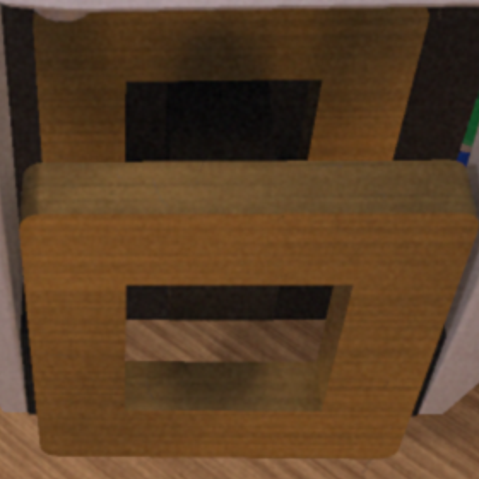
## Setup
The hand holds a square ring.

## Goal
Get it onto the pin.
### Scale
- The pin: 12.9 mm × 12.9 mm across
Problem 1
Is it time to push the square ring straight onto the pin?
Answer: Yes. It's lined up and straight, so slide it straight on.
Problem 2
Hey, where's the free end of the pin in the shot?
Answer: (224, 287)
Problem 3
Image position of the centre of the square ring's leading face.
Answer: (227, 301)
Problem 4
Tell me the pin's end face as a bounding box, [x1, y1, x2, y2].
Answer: [169, 251, 285, 320]
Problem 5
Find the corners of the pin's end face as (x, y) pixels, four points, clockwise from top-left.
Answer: (173, 251), (285, 251), (273, 320), (169, 320)
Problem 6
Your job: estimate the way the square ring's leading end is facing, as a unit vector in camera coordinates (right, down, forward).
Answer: [0.04, -0.83, 0.56]
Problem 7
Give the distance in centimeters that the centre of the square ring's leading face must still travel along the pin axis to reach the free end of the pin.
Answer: 0.29 cm
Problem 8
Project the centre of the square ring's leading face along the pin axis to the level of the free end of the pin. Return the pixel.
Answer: (226, 282)
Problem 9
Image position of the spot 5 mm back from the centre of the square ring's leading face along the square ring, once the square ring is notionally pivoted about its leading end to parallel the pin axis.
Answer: (229, 334)
